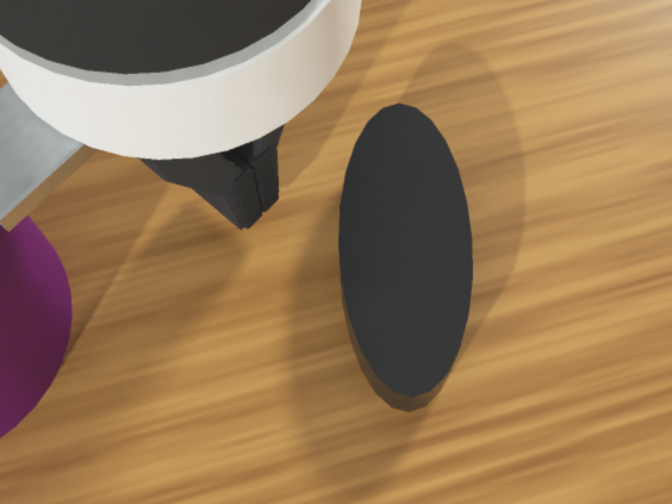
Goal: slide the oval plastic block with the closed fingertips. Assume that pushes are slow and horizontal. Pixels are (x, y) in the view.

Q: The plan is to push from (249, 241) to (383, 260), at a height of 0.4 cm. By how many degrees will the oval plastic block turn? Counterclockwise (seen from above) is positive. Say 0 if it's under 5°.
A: 0

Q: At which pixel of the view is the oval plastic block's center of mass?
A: (403, 254)

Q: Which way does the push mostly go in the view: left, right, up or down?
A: right
